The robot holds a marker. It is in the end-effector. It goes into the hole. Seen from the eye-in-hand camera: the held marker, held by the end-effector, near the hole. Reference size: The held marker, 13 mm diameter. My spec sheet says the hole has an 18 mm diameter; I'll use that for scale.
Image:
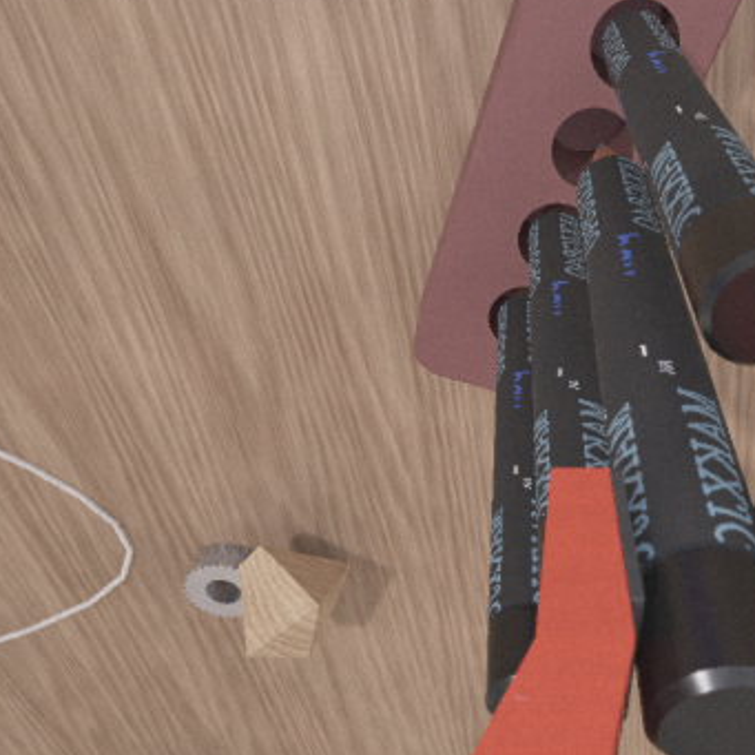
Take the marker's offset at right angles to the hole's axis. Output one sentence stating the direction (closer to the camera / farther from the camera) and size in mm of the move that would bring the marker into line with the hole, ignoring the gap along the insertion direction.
Move it 3 mm farther from the camera.

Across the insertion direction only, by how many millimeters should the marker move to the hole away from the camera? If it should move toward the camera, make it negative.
+3 mm

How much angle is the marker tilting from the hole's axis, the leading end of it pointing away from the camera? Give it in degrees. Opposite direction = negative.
0

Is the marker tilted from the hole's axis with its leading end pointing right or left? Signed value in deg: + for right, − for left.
1

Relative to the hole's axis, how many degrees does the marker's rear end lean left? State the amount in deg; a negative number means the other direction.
1
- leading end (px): (601, 145)
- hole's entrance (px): (592, 150)
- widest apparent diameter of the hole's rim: 85 px
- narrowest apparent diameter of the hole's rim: 80 px
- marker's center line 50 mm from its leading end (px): (624, 248)
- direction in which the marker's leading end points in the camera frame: [0.02, -0.59, 0.81]
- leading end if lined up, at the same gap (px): (595, 160)
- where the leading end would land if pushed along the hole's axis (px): (599, 135)
